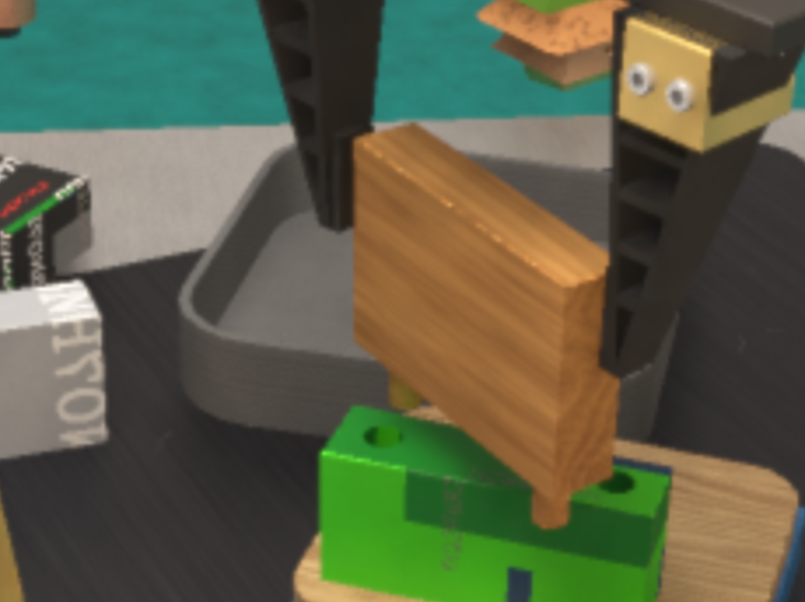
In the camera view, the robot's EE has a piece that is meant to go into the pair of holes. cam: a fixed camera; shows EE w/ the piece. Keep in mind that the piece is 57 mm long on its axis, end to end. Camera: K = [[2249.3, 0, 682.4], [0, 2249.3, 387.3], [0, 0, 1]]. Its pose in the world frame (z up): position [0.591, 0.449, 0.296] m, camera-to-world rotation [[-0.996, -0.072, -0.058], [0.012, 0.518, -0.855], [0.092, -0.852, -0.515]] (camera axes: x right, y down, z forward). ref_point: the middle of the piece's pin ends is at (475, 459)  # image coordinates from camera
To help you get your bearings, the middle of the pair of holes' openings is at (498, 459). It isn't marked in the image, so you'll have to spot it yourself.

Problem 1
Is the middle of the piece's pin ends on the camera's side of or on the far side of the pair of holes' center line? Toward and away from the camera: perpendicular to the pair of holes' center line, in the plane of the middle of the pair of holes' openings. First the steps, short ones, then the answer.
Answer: Leading end at (475, 459), pair of holes at (498, 459)
Gap along the axis ≈ 2.9 mm
Pushed straight in, it lands at (474, 471)
Its miss has a component of 13.7 px towards the camera
Scale that way ≈ 2.83 px/mm
Offset = 13.7 / 2.83 = 4.8 mm
Answer: camera's side

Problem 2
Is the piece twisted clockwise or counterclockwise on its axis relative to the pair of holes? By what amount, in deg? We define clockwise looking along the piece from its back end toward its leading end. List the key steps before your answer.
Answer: Across its leading end, its midline runs from (461, 464) to (489, 453)
Matched to the pair of holes, that would run from (470, 468) to (480, 450)
So it's rolled about 38° clockwise
Answer: 38° clockwise

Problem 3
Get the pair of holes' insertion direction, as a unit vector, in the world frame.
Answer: [0.00, 0.00, -1.00]

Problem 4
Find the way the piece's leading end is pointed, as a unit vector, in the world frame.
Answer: [-0.01, -0.03, -1.00]

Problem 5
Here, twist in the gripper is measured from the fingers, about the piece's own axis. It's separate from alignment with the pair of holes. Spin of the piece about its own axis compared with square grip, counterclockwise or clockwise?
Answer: clockwise

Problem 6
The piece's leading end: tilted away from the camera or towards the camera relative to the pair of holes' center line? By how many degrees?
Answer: 2° away

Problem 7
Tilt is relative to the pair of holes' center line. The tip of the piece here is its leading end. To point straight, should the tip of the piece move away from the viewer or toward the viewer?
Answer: toward

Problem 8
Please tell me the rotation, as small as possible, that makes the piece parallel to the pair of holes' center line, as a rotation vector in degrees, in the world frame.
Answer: [2, -1, 0]
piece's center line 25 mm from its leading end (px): (480, 349)
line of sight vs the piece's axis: 55°
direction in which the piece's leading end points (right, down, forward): [-0.08, 0.84, 0.54]
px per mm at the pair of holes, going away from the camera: 2.8
